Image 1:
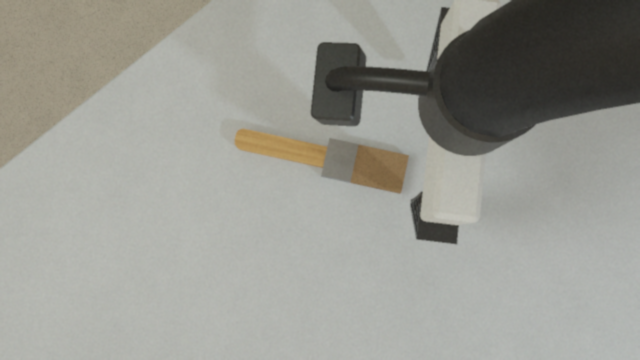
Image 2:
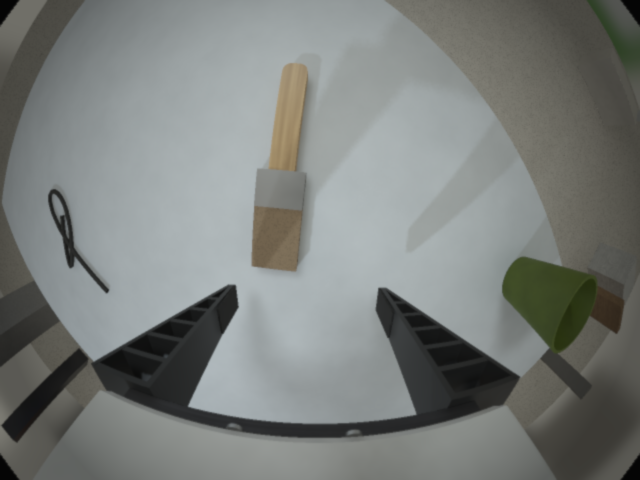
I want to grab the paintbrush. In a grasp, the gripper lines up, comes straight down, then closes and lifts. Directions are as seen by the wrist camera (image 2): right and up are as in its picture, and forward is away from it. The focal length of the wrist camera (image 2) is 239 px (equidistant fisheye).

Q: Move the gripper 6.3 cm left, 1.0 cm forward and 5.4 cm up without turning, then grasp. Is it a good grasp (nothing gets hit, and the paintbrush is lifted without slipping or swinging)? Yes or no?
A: No
